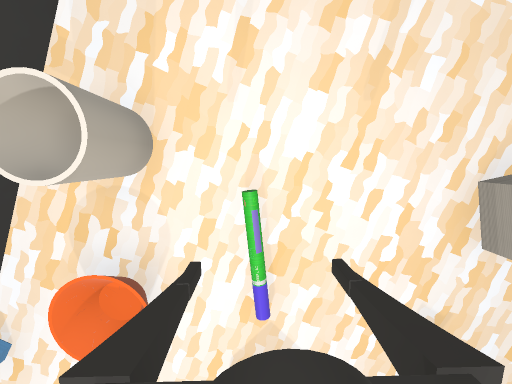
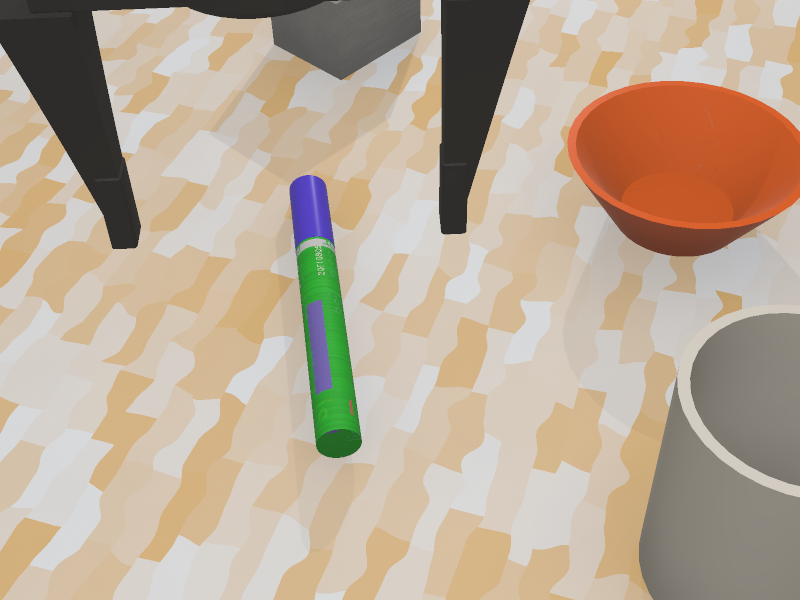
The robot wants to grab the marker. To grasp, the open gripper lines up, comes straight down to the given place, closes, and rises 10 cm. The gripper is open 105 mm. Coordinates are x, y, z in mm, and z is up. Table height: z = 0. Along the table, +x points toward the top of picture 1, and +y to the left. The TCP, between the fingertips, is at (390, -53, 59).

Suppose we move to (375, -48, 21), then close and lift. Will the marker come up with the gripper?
No.
